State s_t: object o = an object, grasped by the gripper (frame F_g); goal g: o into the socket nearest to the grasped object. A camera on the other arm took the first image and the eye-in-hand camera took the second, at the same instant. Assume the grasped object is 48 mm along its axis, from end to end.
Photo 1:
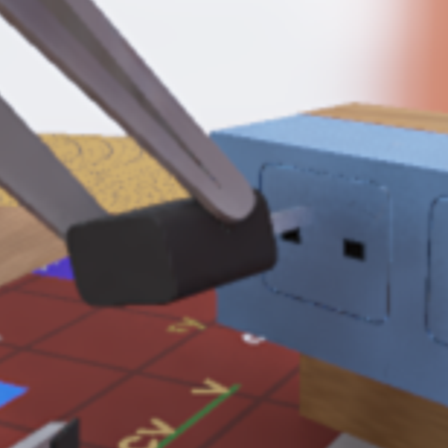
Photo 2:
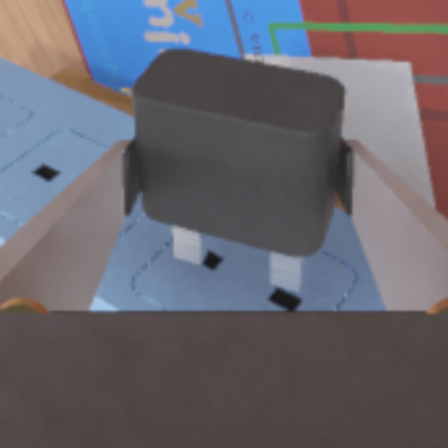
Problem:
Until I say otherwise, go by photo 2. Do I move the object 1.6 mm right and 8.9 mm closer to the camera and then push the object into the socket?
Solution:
No. That move goes the wrong way. Twist the object 15° clockwise, as seen from its back end. Shift the object 1.6 mm right and 8.9 mm farther from the camera. Then slide it straight in.

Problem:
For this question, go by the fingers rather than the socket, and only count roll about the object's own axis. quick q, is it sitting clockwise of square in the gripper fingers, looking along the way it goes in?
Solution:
yes

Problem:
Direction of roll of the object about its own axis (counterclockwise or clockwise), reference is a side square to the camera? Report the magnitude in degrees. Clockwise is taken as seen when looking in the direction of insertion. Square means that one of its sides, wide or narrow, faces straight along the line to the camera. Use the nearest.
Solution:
19° clockwise
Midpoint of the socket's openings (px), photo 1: (321, 241)
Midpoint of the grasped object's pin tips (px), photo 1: (274, 218)
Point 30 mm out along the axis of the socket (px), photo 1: (236, 269)
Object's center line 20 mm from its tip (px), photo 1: (213, 235)
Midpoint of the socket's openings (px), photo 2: (245, 278)
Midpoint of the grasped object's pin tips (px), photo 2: (238, 268)
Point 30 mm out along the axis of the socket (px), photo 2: (245, 182)
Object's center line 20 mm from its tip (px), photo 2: (238, 200)
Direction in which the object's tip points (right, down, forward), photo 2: [0.00, 0.84, 0.54]
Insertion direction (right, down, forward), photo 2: [0.00, 0.84, 0.54]
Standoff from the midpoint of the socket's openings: 13.3 mm
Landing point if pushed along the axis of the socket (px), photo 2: (238, 309)
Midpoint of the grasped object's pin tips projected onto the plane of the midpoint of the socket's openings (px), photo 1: (311, 207)

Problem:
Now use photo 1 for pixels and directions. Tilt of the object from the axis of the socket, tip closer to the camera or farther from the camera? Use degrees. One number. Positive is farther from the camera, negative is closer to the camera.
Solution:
0

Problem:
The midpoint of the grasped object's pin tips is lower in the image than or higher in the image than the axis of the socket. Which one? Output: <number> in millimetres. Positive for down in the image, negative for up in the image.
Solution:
-9.0

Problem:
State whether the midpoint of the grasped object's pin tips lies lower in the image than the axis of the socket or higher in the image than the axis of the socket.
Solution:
Higher
